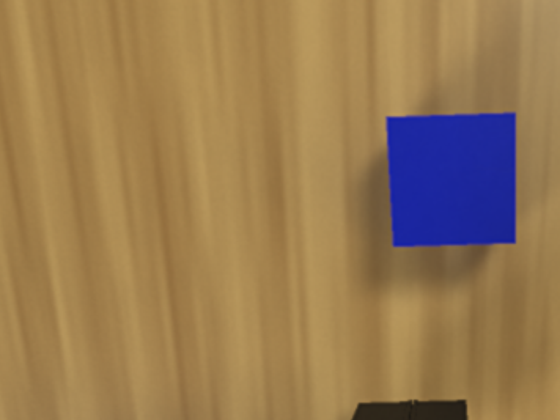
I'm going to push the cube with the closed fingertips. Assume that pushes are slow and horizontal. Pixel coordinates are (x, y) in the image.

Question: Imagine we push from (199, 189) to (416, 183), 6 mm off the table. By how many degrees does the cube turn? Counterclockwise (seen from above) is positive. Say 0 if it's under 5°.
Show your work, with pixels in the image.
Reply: In the image, it goes mostly right.
The center of mass is at (452, 182).
The push's line passes through the center of mass.
Pushing right, through the center of mass, slides it with almost no turn.
Answer: 0
